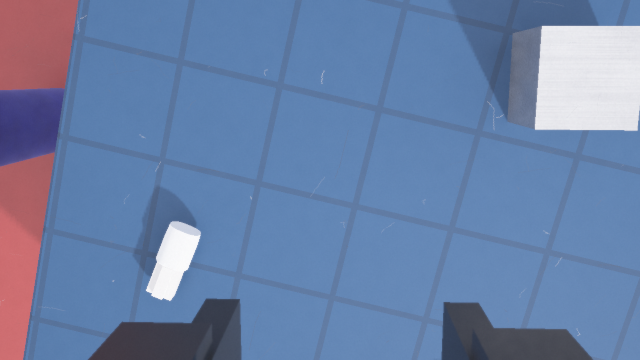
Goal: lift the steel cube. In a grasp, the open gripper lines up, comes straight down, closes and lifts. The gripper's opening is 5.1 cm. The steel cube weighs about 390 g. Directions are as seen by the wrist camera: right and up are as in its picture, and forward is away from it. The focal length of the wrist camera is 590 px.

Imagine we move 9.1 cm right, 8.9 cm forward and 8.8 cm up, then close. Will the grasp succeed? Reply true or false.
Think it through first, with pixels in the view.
Open fingertips: (494, 63) and (621, 63)
Their height above the table: 0.8 cm
Way in: clear.
The fingers overlap it by 2.9 cm from their tips.
Width at the pads: 3.6 cm
Once gripped, the pads press on it head-on.
Weight: about 390 g
Center of mass: (570, 78), 0.6 cm horizontally from the middle of where it's gripped
The pads can hold that.
Answer: true

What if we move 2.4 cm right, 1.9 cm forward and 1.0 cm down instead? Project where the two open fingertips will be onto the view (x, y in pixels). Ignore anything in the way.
(332, 354) and (510, 358)
